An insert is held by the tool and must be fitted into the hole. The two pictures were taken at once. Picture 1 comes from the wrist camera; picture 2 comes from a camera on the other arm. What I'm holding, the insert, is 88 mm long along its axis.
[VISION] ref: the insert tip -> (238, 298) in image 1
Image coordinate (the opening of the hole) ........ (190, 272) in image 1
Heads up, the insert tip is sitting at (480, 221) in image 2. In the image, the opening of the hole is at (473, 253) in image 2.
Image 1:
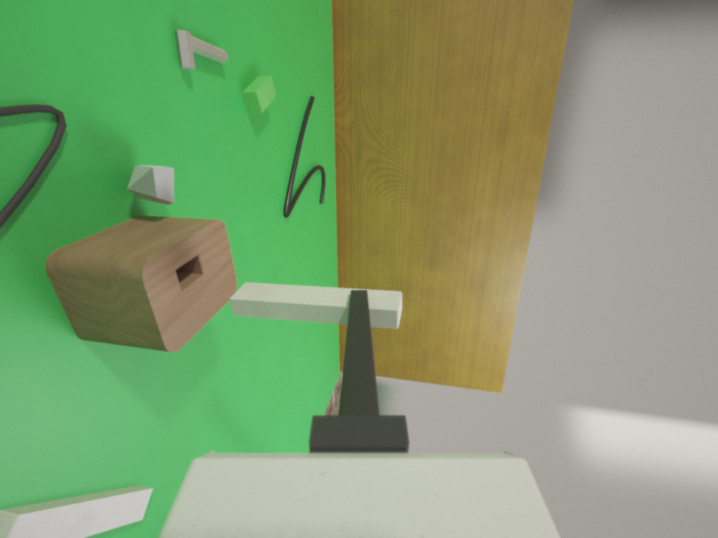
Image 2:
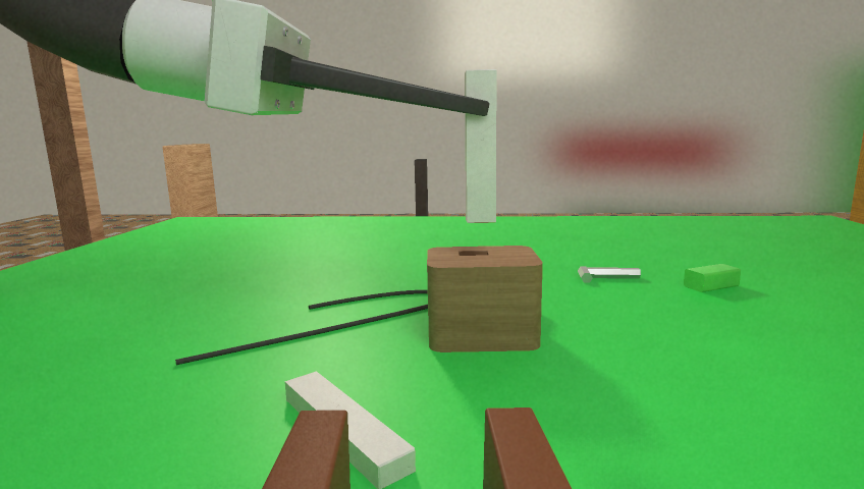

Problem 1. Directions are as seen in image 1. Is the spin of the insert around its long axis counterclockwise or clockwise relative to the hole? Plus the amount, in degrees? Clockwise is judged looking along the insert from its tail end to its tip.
counterclockwise, 1 degree

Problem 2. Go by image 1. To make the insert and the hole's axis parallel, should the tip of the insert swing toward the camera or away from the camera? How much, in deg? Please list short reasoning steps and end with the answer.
If it were straight, the insert would be seen about 61° from end-on
It's seen about 60° from end-on
Its tail end leans 61 - 60 = 1° toward the camera, so its tip points away from the camera
Answer: toward, 1 degree

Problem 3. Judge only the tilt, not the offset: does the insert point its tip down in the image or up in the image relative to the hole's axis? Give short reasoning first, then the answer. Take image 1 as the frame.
Tip at (238, 298)
50 mm back along its center line: (326, 304)
If it were straight, that would be at (327, 307)
The difference has a component of 2.8 px up in the image
At about 1.95 px/mm, that's 2.8 / 1.95 = 1.4 mm
Its tail end leans asin(1.4 / 50) = 2° that way, so its tip points down in the image
Answer: down

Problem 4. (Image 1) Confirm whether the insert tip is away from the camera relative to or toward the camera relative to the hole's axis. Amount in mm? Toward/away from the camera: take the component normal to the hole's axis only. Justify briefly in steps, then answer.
Image 1: tip at (238, 298), hole at (190, 272)
Image 2: tip at (480, 221), hole at (473, 253)
Let g be the gap along the axis, d the offset away from image 1's camera, and s the offset downward in image 1
s ≈ 11.5 mm
In image 1 it looks 25.0 mm out along the axis: 0.8 g + 0.6 d - 0.02 s = 25.0
In image 2 it looks 4.3 mm across the axis (right is positive): 0.88 d - 0.47 s = 4.3
Solving: g = 23.3 mm, d = 11.0 mm
Answer: away, 11.0 mm
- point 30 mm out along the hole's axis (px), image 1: (242, 276)
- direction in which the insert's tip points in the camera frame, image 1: [-0.98, -0.05, 0.21]
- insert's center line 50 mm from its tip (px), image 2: (480, 137)
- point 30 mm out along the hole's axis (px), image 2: (473, 206)
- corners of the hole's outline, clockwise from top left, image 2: (458, 251), (487, 250), (489, 254), (459, 255)
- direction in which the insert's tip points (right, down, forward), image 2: [0.02, 0.98, 0.19]
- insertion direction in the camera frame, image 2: [0.02, 0.97, 0.22]
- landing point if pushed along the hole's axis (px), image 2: (480, 258)
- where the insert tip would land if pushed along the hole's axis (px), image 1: (200, 294)
